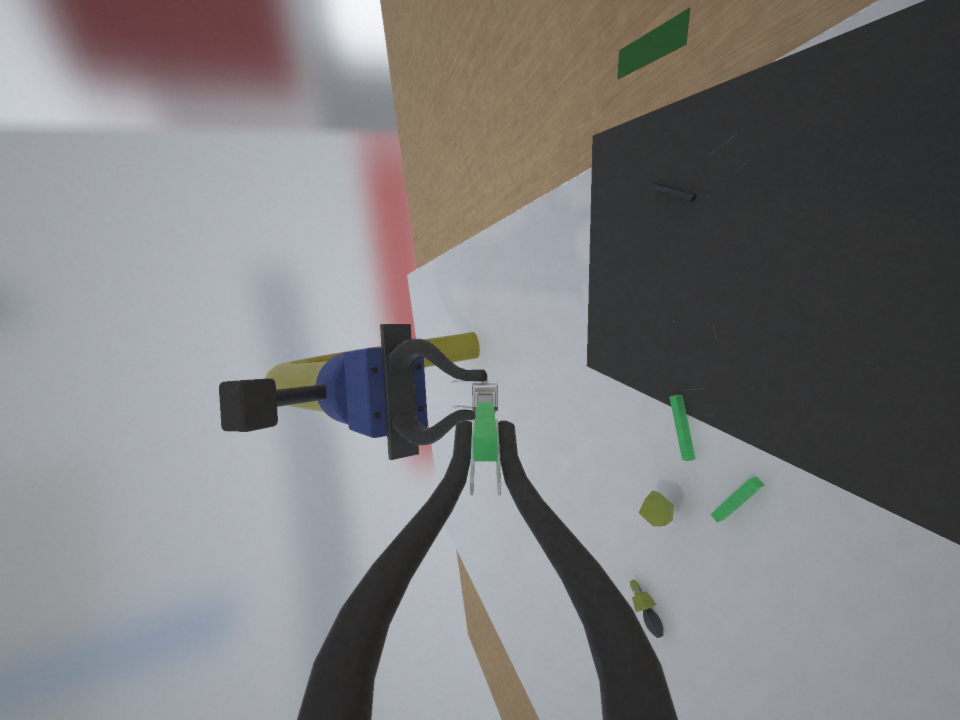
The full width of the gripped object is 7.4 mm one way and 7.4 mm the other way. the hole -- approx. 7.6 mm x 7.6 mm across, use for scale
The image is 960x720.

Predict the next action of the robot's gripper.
It's lined up and straight, so guide it straight in.
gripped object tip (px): (485, 410)
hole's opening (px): (485, 403)
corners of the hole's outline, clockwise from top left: (477, 395), (492, 395), (492, 410), (477, 410)
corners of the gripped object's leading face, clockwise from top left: (476, 402), (493, 402), (493, 418), (476, 418)
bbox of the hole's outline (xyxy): [477, 395, 492, 410]
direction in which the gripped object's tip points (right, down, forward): [0.01, -0.08, 1.00]
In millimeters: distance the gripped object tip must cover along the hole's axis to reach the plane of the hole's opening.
Hard to tell from nearly end-on: about 7 to 27 mm. A look from the side would settle it.
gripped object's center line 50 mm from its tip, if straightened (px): (485, 443)
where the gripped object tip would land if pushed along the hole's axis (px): (485, 403)
